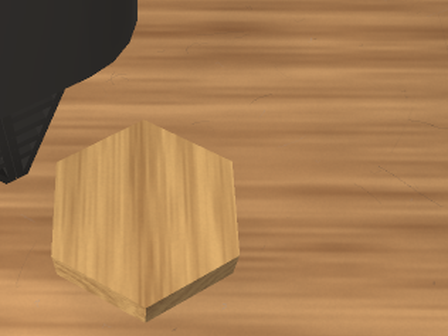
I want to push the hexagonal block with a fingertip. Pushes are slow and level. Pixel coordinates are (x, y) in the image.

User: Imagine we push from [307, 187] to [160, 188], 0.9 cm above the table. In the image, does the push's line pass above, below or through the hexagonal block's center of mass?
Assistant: Above it

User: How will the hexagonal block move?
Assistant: It slides, and turns counterclockwise by about 20° (seen from above).
